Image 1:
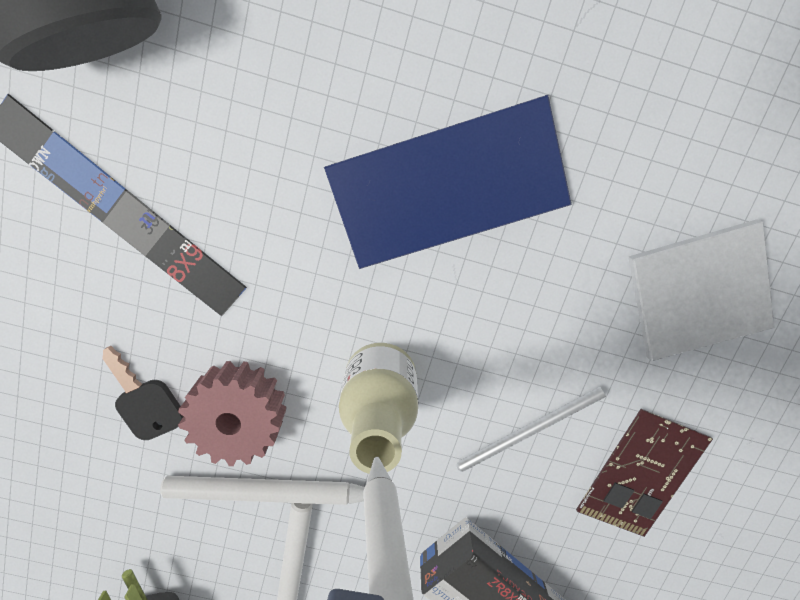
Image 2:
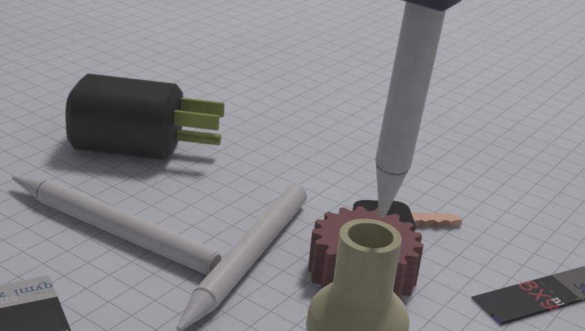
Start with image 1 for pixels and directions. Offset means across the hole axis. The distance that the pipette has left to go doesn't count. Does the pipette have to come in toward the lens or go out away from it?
out
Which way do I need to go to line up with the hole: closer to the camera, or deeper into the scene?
Deeper into the scene.
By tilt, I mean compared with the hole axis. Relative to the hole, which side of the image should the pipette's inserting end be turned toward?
Right
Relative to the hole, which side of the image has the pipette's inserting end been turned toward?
Left
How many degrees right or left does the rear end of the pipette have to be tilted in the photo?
5° left.
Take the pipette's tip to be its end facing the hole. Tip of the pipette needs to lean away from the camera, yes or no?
No
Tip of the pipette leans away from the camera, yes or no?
Yes
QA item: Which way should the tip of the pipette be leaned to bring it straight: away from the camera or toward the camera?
The tip should be leaned 4° toward the camera.
